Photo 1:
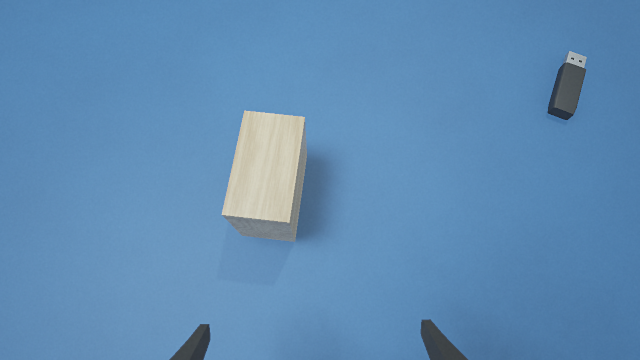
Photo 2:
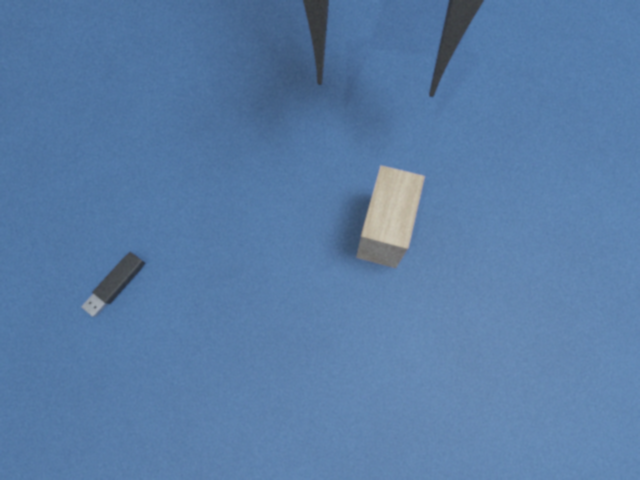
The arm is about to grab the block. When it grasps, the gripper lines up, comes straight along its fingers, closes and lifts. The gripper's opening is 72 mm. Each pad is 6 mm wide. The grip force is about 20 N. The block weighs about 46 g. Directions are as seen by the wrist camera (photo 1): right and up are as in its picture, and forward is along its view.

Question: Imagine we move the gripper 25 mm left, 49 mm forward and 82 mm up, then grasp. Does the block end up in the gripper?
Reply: No.

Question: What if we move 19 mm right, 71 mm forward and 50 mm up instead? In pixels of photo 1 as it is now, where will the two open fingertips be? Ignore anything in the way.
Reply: (285, 181) and (418, 179)
